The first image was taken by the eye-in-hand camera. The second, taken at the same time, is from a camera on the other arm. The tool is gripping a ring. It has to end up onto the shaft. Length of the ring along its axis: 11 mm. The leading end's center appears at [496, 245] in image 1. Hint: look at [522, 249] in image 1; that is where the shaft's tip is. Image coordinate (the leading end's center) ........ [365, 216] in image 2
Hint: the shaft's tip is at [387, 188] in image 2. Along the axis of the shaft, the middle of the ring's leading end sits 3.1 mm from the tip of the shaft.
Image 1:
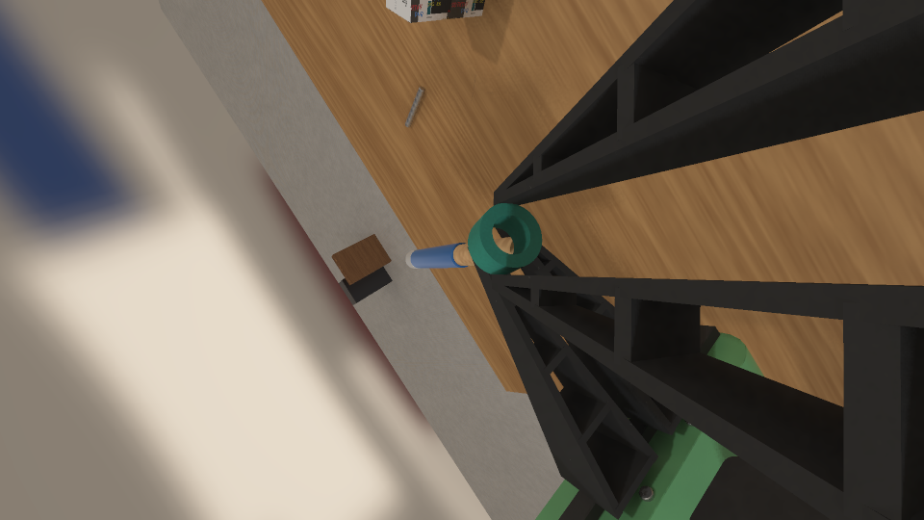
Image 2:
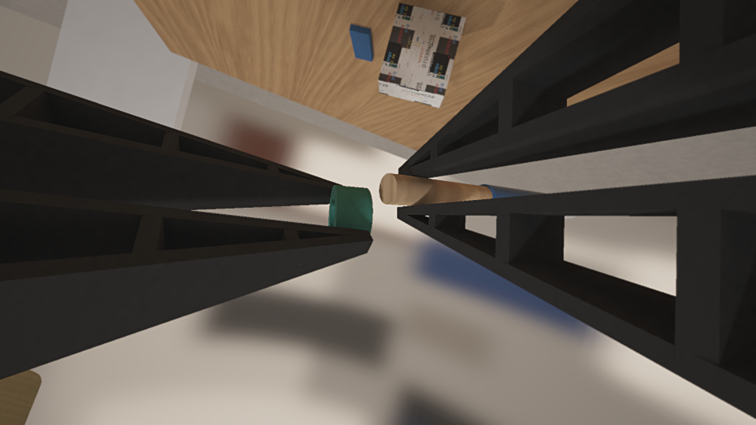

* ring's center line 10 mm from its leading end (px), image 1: [510, 235]
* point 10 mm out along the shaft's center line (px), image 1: [542, 248]
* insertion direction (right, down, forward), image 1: [-0.43, 0.01, 0.90]
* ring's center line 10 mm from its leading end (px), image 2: [334, 215]
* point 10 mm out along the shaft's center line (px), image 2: [358, 185]
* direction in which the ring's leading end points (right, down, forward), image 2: [0.96, 0.05, 0.29]
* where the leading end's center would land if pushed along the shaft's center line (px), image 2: [373, 217]
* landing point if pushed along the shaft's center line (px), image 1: [491, 246]
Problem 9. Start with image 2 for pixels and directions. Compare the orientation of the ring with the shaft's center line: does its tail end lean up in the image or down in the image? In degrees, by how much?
0.2 deg up
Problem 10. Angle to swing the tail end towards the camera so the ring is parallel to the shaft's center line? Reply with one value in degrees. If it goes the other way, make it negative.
15.2
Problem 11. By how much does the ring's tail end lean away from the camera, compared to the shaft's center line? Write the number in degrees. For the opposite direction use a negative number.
15.2
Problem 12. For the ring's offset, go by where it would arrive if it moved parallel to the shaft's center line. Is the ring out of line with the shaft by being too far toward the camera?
No
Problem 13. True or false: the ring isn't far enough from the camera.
False
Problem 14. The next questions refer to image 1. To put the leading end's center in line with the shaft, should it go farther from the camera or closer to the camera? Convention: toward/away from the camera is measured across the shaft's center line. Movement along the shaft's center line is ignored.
farther
